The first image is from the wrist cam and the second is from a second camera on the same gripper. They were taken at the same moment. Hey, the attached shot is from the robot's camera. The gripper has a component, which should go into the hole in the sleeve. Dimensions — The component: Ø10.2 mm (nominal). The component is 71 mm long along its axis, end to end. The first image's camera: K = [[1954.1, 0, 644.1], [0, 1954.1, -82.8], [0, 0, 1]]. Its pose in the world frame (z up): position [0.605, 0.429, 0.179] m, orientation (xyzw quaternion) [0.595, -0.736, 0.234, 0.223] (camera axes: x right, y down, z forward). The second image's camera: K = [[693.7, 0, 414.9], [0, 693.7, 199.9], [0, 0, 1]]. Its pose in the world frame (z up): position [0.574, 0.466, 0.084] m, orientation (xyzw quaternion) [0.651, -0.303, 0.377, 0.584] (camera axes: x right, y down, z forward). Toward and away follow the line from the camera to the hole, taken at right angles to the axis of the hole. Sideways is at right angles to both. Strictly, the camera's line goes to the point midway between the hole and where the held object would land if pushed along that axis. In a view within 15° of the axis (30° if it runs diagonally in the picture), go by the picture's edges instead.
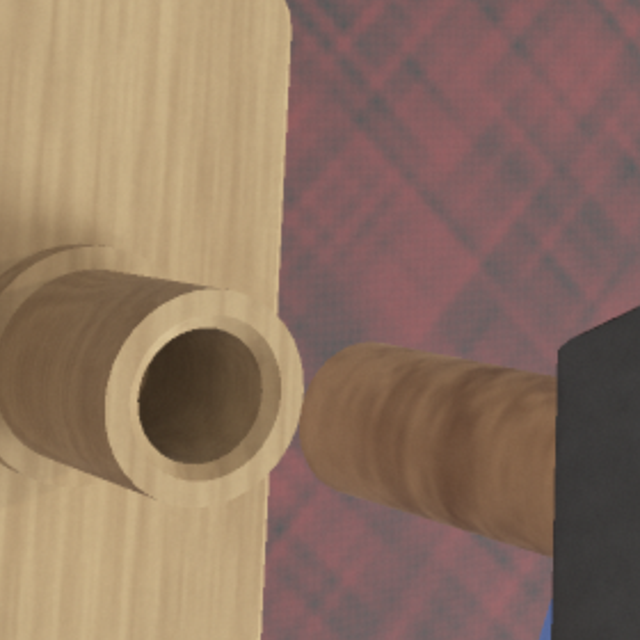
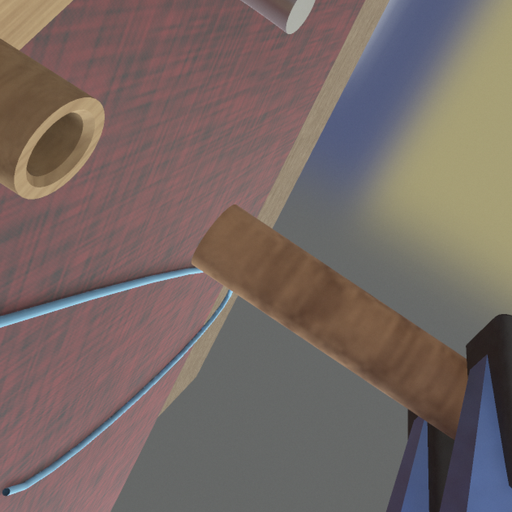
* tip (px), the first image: (364, 417)
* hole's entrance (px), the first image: (207, 397)
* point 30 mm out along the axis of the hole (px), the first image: (403, 450)
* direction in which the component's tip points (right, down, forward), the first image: [-0.64, 0.06, 0.76]
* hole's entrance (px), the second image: (62, 148)
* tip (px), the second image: (214, 234)
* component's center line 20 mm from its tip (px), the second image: (333, 314)
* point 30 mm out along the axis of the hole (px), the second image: (242, 263)
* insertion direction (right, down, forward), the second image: [-0.85, -0.53, 0.03]
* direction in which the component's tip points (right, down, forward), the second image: [-0.83, -0.56, 0.00]
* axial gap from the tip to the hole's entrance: 24.4 mm
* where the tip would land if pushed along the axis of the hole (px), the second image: (69, 141)
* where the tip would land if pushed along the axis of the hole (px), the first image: (209, 378)
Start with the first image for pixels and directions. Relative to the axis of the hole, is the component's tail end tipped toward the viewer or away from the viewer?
away
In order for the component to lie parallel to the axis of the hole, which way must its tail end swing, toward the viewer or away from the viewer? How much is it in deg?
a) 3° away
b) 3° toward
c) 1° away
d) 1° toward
b
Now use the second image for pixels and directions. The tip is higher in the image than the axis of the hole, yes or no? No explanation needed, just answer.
yes
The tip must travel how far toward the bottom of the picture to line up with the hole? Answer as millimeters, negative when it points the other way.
1.3
